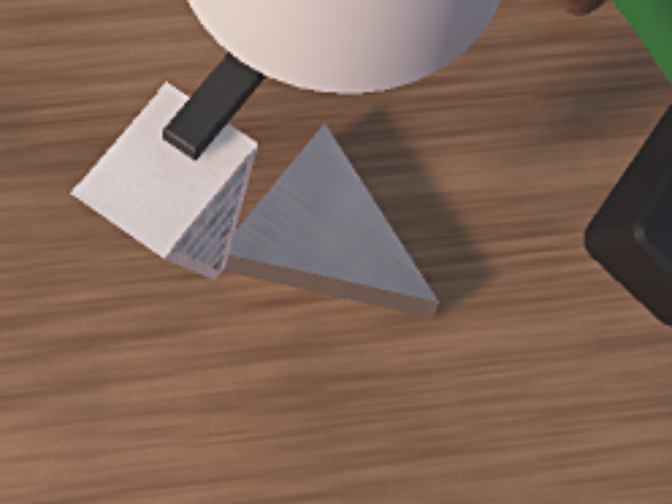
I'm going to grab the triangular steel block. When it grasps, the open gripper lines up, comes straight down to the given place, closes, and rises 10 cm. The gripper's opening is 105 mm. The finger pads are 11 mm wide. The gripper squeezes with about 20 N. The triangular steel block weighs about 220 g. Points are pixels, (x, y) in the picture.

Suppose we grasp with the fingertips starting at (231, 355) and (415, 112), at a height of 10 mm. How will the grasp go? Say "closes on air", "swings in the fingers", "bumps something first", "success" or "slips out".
success
